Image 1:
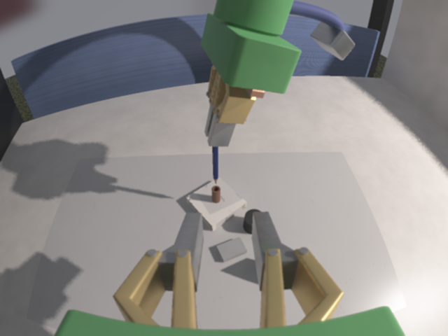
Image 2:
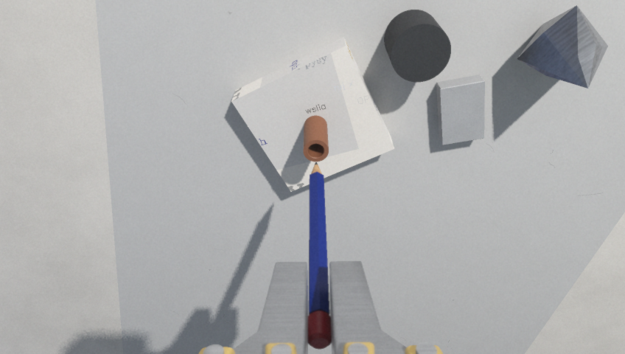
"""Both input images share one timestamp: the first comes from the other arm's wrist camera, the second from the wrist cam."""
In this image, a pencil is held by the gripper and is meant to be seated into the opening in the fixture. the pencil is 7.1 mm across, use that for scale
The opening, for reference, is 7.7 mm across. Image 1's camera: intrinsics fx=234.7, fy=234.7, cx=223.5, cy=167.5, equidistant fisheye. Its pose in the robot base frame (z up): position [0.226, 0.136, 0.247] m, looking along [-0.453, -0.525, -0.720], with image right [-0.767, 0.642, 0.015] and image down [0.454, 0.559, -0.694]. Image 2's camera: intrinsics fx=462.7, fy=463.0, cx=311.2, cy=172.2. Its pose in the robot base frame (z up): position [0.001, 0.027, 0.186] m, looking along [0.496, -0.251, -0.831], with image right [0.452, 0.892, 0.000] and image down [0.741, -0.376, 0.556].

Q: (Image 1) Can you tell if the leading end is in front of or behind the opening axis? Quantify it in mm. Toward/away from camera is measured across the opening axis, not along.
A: 0.0 mm
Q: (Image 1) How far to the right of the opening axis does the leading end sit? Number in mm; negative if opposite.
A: 0.1
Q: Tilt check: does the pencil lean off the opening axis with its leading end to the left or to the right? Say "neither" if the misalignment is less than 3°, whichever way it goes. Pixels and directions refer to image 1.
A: neither
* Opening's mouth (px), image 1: (215,188)
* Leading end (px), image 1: (215,184)
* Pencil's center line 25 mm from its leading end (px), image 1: (215,171)
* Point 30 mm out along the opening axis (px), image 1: (215,174)
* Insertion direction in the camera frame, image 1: [-0.01, 0.69, 0.72]
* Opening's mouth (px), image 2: (316,151)
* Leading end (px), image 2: (316,162)
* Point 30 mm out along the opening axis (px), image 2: (316,188)
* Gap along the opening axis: 10.4 mm
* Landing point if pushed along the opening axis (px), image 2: (316,150)
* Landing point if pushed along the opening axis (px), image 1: (216,188)
